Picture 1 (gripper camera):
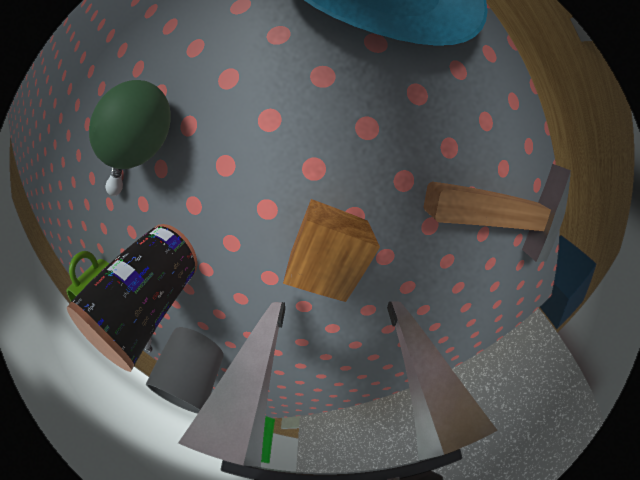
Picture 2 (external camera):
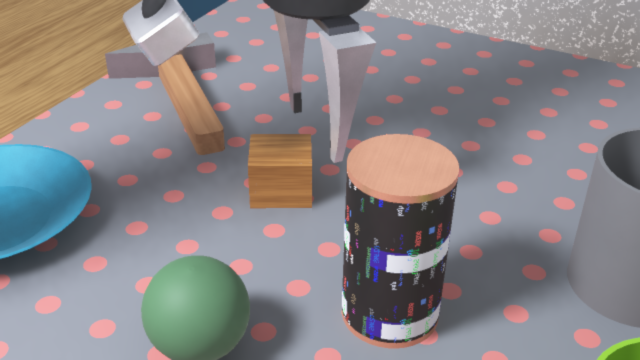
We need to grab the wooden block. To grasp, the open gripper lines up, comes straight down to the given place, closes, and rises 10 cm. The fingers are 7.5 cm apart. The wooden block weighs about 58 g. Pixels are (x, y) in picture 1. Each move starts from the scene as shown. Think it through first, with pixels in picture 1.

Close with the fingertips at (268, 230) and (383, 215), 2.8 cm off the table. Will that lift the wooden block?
Way in: clear.
The fingers overlap it by 1.3 cm from their tips.
They meet a corner or a slope.
That's too steep for friction to hold.
Answer: No

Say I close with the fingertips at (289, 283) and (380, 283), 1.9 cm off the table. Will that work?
Way in: clear.
The fingers overlap it by 2.2 cm from their tips.
They meet a corner or a slope.
That's too steep for friction to hold.
Answer: No.

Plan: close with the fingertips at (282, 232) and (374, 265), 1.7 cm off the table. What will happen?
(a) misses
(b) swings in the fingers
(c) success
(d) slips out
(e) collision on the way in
Way in: clear.
The fingers overlap it by 2.4 cm from their tips.
Width at the pads: 4.6 cm
Once gripped, the pads press on it head-on.
Weight: about 58 g
Center of mass: (328, 250), 0.1 cm horizontally from the middle of where it's gripped
The pads can hold that.
Answer: c
